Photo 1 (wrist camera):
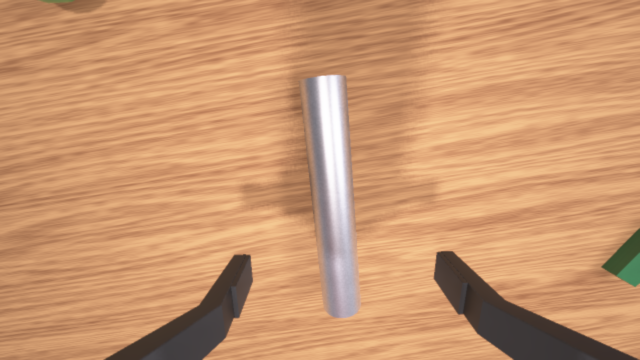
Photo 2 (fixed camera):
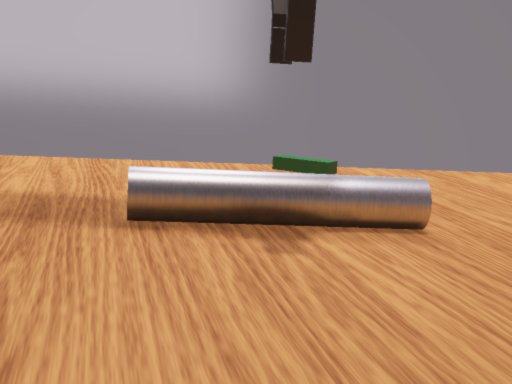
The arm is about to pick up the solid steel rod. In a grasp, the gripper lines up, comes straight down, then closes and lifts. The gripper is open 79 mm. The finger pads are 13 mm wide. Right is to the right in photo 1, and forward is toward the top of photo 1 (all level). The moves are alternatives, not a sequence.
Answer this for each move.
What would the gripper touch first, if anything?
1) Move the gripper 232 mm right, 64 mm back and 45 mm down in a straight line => Nothing
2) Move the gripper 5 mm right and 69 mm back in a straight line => Nothing
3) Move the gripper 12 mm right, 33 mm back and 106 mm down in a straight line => The table
